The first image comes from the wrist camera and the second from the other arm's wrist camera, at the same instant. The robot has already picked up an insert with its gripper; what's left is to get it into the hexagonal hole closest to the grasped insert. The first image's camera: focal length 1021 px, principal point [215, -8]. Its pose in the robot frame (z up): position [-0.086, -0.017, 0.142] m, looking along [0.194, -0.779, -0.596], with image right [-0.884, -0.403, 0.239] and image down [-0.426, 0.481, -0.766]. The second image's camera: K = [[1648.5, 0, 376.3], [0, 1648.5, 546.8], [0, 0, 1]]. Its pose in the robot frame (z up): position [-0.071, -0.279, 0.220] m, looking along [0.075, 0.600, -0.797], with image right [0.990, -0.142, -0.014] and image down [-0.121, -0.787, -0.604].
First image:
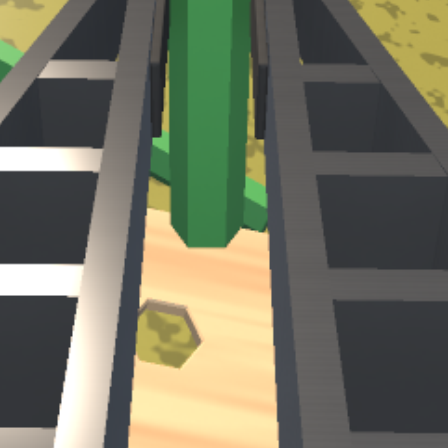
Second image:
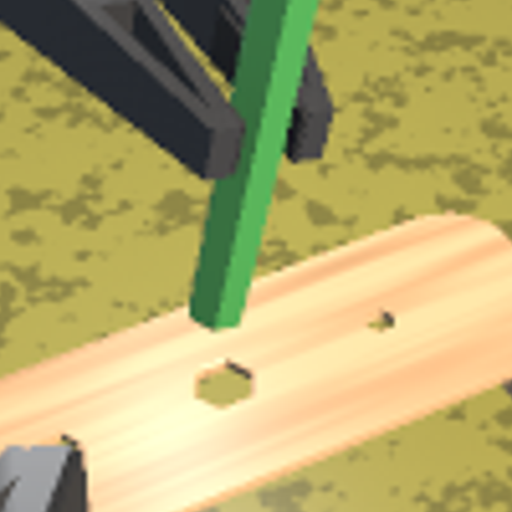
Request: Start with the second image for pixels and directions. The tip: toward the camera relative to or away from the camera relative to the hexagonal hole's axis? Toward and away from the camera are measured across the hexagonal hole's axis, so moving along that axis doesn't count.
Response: toward
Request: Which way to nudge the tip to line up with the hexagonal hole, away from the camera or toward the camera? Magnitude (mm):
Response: away, 3.2 mm
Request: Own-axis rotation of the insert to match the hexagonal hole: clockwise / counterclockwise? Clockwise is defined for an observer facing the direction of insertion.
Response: clockwise
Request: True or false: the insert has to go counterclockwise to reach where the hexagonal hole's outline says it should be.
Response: False.
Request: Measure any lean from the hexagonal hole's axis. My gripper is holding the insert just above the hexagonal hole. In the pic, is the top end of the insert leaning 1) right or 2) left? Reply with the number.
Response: 1
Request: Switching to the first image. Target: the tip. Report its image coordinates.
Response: [206, 225]
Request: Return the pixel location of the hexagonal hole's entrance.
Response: [164, 332]
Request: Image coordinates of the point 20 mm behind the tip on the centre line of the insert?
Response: [208, 95]
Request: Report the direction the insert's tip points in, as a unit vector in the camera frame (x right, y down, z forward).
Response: [-0.02, 0.85, 0.52]
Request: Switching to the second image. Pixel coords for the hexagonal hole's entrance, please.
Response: [223, 383]
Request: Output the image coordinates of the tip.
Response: [215, 312]
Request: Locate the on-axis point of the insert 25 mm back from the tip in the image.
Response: [243, 182]
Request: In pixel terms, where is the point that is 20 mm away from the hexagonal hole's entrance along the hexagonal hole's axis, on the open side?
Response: [211, 292]
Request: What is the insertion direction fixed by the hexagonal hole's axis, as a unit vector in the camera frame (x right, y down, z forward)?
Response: [0.01, 0.60, 0.80]
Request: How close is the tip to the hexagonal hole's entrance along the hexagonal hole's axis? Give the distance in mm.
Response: 18.9 mm
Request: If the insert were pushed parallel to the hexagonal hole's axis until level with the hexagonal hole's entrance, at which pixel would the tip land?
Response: [226, 397]
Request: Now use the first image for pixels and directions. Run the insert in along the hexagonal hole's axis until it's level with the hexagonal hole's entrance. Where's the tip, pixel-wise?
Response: [173, 314]
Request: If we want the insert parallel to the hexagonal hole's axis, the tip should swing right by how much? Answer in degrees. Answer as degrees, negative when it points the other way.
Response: -14
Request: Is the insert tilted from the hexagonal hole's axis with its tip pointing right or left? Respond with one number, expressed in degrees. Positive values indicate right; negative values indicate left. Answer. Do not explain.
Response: 14
